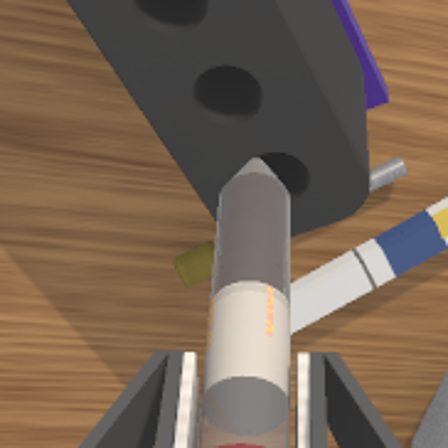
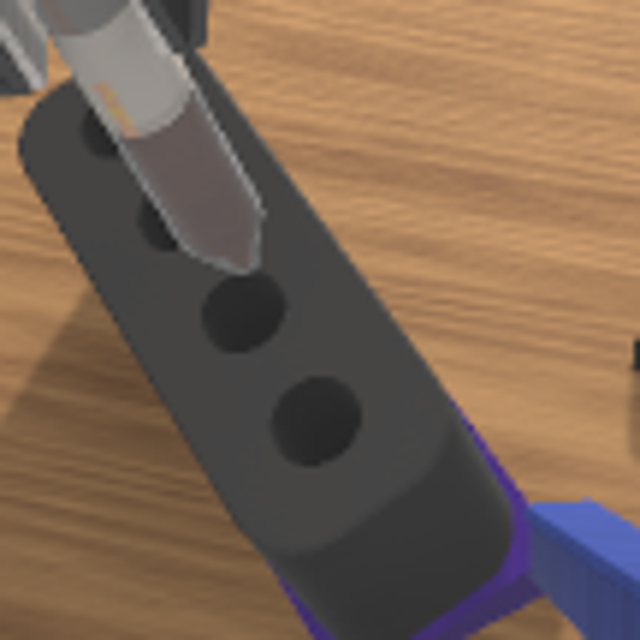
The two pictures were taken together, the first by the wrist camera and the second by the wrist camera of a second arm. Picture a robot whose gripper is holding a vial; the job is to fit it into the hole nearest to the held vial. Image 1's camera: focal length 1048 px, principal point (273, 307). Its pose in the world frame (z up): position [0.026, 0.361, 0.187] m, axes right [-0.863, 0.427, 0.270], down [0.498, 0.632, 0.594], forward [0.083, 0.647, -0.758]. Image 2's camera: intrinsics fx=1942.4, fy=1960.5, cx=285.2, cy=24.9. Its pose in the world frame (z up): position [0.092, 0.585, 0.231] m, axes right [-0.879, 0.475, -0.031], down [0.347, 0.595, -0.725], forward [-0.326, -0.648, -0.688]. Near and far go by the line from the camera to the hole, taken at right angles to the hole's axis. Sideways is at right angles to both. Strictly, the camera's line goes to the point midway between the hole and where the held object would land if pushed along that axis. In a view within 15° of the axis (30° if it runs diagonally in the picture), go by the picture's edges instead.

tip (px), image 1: (256, 165)
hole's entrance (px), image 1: (227, 96)
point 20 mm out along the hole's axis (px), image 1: (220, 174)
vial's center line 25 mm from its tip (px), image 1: (251, 270)
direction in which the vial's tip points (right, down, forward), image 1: [0.01, -0.68, 0.74]
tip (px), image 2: (246, 266)
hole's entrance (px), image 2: (243, 311)
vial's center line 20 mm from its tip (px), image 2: (188, 168)
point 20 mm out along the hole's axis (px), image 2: (187, 232)
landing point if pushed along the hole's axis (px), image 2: (283, 321)
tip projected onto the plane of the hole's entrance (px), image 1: (259, 110)
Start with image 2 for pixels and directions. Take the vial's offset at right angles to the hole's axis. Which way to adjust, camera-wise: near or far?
Far.
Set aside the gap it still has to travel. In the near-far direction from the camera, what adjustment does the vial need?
Move it farther from the camera.
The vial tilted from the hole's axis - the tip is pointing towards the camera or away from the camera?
towards
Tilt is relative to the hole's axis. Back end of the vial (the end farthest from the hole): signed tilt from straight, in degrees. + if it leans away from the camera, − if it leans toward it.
3.2°
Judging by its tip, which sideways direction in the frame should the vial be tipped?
Right
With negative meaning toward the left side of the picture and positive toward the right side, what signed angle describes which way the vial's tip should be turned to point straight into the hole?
+2.2°
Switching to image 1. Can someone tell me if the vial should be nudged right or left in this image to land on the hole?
It should be nudged left.
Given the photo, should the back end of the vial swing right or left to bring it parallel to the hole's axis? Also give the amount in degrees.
0.2° left
